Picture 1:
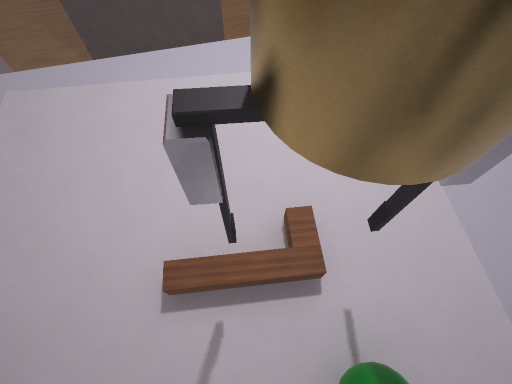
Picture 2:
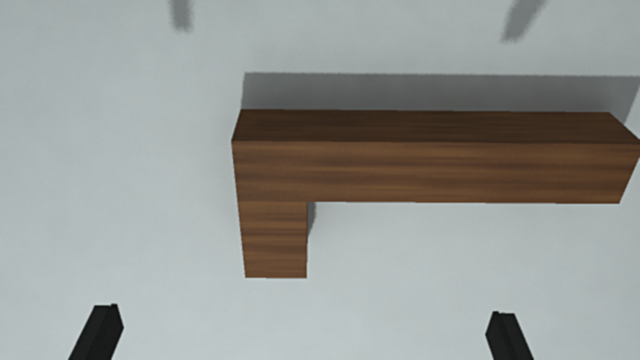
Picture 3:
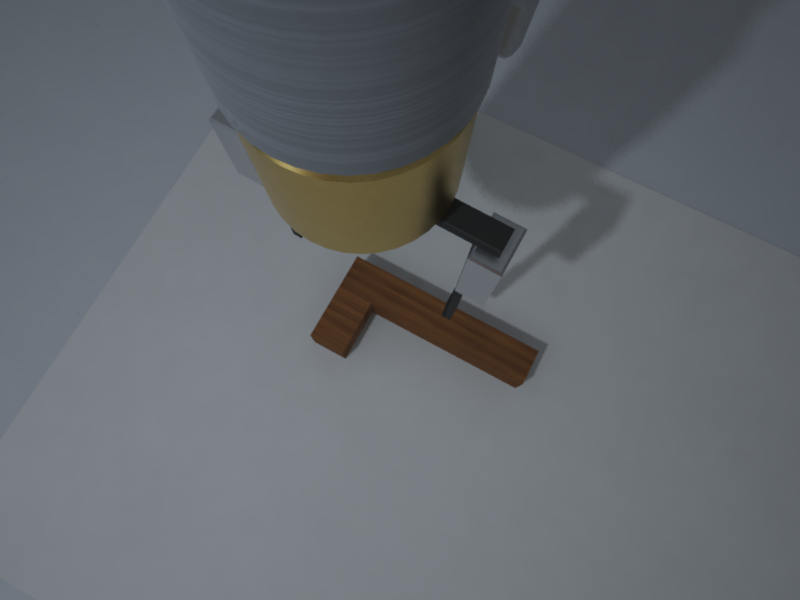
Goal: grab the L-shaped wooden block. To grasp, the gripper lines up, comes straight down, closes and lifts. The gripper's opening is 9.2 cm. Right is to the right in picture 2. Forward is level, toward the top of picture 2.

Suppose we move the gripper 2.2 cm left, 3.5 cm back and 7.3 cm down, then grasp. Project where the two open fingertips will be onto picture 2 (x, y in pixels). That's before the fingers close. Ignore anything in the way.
(145, 231) and (368, 237)

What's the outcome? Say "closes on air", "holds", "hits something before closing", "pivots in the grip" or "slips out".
holds

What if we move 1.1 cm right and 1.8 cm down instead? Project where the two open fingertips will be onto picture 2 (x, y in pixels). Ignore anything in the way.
(181, 265) and (508, 272)

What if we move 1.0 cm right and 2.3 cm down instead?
(183, 251) and (499, 258)
